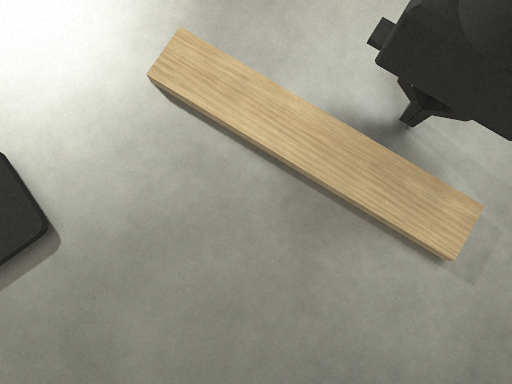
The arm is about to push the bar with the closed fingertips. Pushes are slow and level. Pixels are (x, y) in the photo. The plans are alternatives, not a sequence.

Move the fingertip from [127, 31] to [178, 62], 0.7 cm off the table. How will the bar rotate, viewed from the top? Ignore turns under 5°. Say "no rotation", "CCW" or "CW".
no rotation

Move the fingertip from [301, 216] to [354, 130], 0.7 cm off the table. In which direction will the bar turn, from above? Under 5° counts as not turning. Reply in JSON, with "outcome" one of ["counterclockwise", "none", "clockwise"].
{"outcome": "counterclockwise"}

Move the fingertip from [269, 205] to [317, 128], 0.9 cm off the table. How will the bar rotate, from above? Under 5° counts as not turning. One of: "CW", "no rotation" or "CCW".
no rotation

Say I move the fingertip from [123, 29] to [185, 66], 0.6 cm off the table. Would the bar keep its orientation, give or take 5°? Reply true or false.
true

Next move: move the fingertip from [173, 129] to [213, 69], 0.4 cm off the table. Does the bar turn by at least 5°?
Yes.
